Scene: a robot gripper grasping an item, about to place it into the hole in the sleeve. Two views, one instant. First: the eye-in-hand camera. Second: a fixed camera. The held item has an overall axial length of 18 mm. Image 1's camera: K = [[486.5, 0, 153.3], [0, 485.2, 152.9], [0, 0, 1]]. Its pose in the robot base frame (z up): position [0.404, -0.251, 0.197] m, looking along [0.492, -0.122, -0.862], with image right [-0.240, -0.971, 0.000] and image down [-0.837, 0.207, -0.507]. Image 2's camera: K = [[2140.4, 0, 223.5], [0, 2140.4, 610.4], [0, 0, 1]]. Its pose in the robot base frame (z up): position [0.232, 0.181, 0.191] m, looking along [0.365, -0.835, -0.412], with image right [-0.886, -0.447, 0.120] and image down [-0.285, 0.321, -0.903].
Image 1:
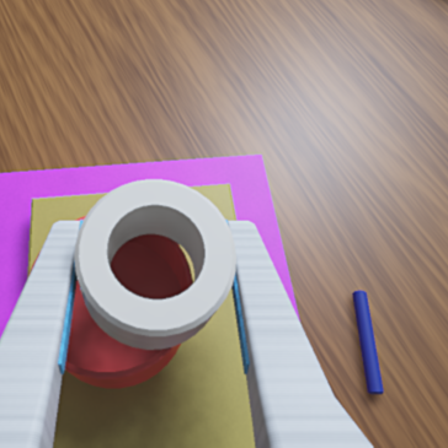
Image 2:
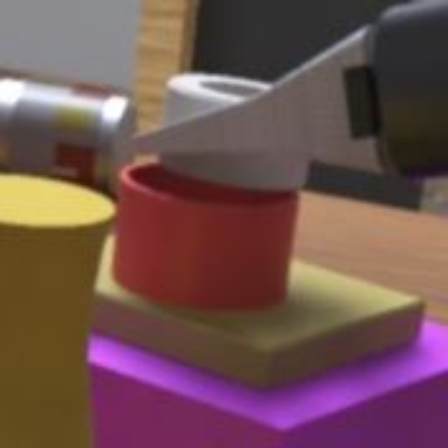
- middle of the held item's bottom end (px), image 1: [151, 274]
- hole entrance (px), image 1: [109, 287]
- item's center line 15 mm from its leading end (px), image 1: [155, 254]
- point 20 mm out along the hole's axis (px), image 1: [102, 261]
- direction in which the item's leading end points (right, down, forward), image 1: [-0.06, 0.50, 0.86]
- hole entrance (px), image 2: [210, 183]
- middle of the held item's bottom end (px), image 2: [230, 170]
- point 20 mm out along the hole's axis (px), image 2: [221, 93]
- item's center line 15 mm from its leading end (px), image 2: [241, 104]
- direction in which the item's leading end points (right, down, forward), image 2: [-0.16, 0.91, 0.37]
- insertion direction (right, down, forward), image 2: [-0.12, 0.90, 0.41]
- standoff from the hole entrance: 1.2 mm
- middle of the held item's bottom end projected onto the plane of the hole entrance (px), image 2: [230, 175]
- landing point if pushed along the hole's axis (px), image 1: [151, 275]
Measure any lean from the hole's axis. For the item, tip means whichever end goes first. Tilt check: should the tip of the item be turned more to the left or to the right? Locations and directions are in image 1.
right
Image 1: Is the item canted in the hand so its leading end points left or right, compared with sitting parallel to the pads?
left
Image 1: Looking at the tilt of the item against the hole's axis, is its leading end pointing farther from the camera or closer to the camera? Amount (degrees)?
farther, 1°
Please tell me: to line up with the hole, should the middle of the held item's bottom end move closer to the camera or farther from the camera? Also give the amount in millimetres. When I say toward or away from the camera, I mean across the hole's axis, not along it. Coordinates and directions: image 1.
closer, 1.1 mm
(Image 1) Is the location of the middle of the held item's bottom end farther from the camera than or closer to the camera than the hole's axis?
farther
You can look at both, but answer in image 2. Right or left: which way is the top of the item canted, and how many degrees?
Right, 2 degrees
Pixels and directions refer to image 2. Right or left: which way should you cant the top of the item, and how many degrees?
Left, 2 degrees
